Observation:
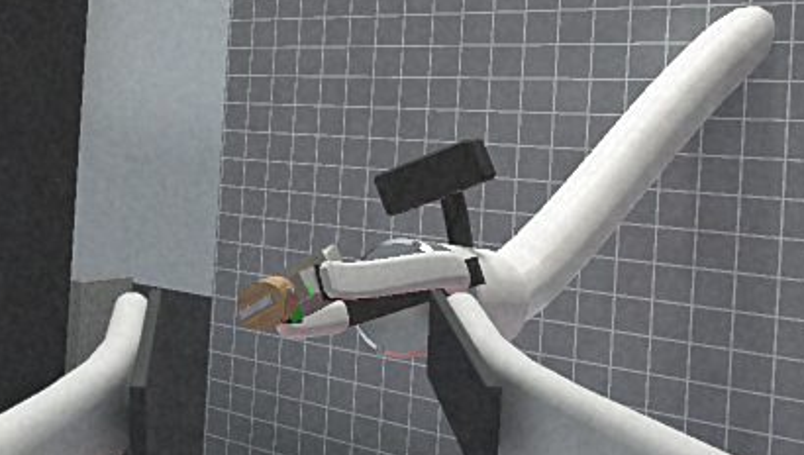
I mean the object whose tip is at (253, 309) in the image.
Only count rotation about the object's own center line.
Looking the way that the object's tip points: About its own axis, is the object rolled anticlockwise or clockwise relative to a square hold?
Clockwise

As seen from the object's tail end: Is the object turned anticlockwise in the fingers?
No
